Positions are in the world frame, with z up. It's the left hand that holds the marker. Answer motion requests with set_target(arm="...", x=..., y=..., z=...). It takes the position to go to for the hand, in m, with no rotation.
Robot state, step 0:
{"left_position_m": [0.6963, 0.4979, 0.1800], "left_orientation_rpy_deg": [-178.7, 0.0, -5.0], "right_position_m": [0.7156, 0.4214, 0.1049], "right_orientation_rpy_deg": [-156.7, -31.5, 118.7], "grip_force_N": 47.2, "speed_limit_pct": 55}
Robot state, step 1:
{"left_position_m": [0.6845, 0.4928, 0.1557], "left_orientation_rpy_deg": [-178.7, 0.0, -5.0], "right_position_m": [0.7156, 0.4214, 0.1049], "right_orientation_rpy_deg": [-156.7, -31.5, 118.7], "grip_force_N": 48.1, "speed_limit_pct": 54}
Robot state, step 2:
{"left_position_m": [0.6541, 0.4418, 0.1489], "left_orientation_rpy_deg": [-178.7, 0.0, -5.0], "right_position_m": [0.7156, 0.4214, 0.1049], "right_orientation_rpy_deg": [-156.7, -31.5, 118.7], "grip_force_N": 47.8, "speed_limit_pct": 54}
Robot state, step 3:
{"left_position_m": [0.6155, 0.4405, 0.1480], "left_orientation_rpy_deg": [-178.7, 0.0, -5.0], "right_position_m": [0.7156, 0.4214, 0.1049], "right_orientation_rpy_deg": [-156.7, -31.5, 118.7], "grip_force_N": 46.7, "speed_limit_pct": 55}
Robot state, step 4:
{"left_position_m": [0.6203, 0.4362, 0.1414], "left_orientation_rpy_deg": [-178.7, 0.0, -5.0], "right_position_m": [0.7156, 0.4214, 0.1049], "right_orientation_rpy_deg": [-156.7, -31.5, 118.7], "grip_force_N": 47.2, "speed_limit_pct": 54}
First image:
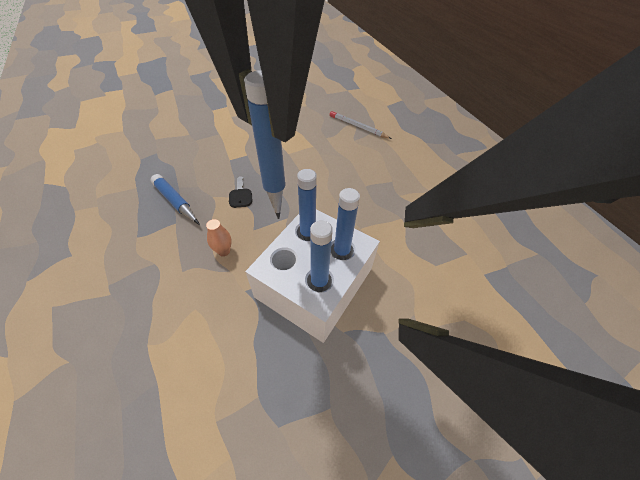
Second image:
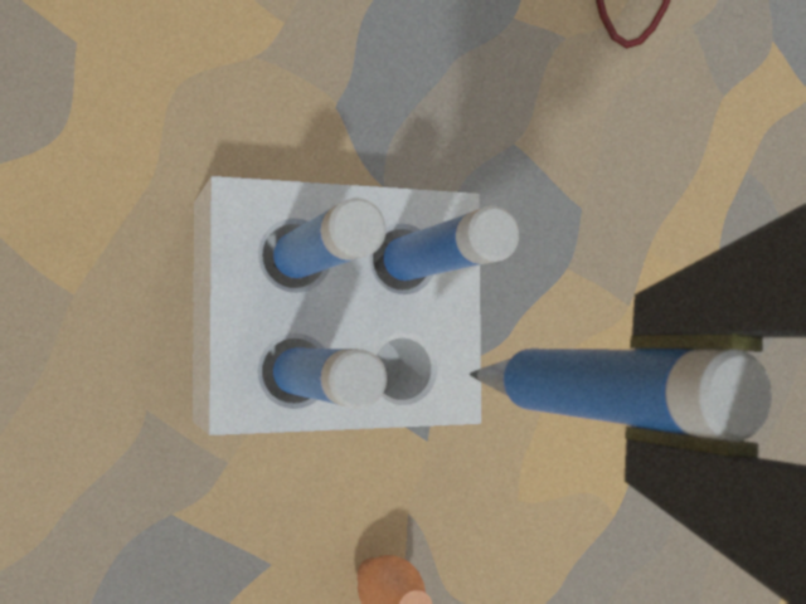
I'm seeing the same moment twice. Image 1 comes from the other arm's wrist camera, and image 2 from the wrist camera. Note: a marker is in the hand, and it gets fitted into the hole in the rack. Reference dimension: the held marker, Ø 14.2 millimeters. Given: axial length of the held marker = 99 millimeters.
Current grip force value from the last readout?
47.2 N

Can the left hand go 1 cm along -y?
set_target(arm="left", x=0.6203, y=0.4262, z=0.1414)

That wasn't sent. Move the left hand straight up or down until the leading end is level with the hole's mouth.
set_target(arm="left", x=0.6203, y=0.4362, z=0.0886)
